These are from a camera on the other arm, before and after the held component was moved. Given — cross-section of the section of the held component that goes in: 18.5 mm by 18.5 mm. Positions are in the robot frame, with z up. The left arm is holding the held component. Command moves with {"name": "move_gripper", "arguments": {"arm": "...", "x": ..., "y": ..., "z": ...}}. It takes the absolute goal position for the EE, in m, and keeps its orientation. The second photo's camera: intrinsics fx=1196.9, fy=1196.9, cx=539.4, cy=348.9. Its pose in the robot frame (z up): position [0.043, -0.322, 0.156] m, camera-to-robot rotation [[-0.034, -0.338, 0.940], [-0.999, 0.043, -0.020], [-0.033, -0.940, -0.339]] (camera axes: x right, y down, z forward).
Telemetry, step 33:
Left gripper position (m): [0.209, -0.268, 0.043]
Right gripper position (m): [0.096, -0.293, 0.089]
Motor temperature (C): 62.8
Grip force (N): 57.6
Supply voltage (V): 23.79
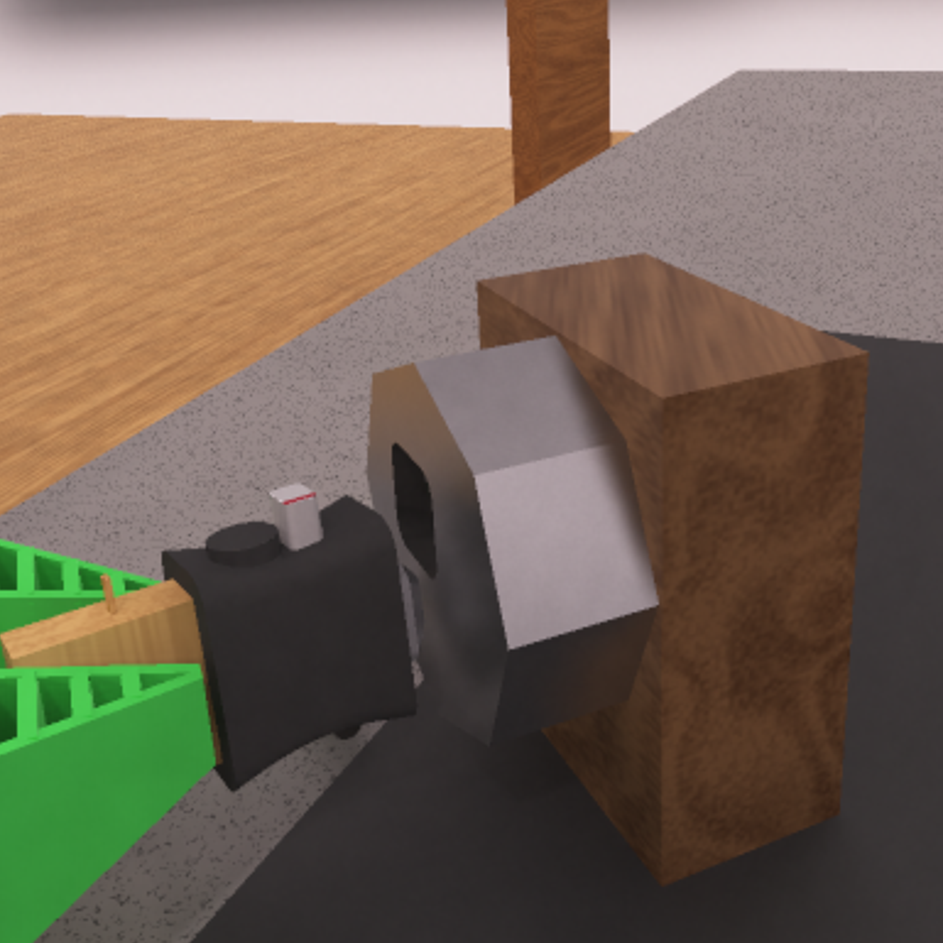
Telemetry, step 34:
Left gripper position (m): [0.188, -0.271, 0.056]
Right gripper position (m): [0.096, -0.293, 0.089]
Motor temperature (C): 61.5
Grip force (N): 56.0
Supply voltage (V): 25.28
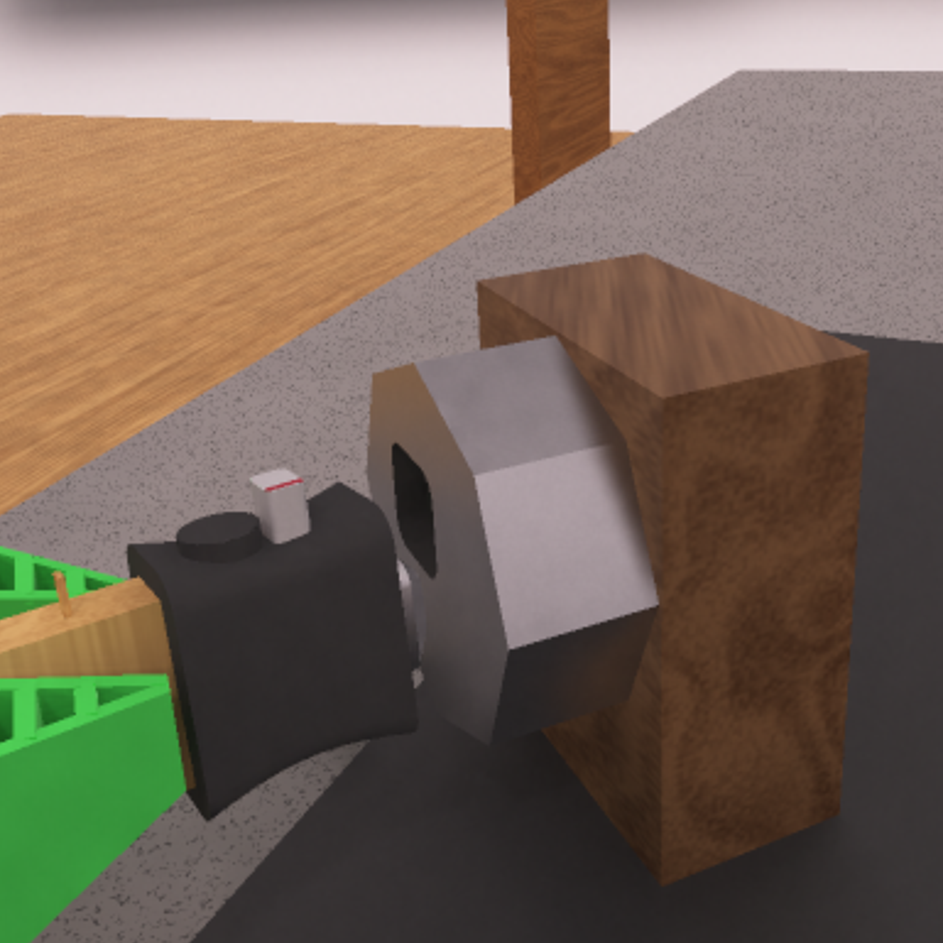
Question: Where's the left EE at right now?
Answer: [0.188, -0.271, 0.056]
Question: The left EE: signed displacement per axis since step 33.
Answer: [-0.021, -0.003, 0.013]
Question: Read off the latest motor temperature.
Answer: 61.5 C
